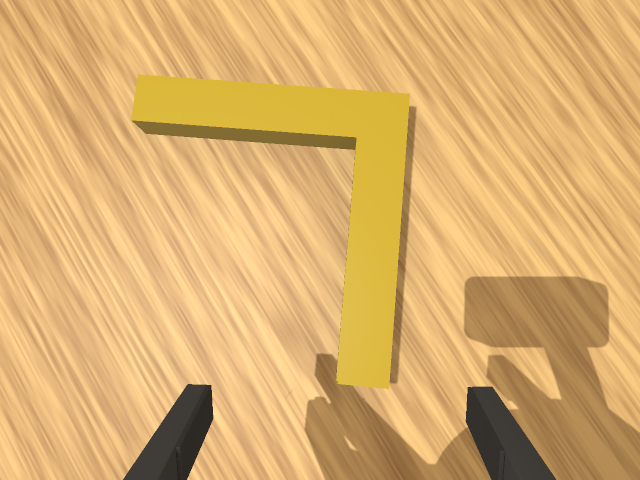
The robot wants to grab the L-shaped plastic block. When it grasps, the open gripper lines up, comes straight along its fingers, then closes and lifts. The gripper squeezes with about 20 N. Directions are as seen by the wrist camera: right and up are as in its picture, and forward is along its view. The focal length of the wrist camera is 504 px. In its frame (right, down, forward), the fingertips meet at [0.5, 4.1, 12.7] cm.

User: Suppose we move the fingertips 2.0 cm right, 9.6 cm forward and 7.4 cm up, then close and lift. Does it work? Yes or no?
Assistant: Yes

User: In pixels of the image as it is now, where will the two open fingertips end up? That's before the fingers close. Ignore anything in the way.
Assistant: [304, 167] and [448, 166]

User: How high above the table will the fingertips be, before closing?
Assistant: 1.3 cm

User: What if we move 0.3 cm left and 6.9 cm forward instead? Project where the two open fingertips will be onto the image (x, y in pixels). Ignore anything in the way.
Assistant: [241, 345] and [405, 345]

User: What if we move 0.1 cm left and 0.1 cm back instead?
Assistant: [209, 403] and [465, 405]

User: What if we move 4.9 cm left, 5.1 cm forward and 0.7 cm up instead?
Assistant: [106, 336] and [286, 337]

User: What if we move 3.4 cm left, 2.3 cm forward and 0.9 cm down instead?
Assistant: [116, 408] and [329, 410]
